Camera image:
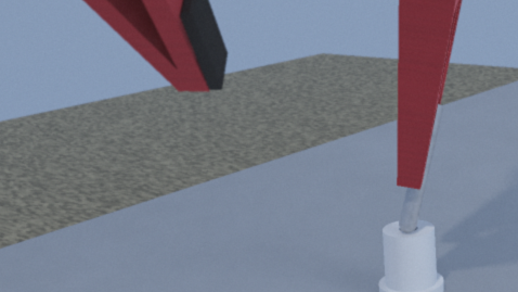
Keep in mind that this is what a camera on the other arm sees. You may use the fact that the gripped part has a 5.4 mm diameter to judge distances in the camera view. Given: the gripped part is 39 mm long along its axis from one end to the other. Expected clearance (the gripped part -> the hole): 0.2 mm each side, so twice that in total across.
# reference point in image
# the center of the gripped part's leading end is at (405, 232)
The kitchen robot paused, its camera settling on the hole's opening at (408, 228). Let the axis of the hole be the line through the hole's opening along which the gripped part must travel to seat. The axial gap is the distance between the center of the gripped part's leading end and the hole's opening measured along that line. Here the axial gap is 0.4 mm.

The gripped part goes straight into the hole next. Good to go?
Not yet. Swing the gripped part's upper end 16 degrees left and 15 degrees towards the camera, pivoting on its leading end. Move the gripped part 0.8 mm right and 4.5 mm away from the camera. Then slide it straight in.
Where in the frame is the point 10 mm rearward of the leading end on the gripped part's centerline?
(413, 198)
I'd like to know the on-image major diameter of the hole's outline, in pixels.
19 px
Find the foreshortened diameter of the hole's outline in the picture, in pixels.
6 px
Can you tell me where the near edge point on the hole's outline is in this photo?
(408, 231)
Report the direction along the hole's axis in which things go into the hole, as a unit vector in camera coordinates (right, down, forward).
[0.04, 0.99, 0.13]
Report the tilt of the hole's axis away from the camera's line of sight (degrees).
71 degrees
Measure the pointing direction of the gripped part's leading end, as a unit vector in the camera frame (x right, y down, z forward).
[-0.22, 0.97, -0.13]
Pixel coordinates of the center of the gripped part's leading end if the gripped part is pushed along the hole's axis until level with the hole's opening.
(405, 233)
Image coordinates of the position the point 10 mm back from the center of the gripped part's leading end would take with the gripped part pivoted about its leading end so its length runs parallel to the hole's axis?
(404, 199)
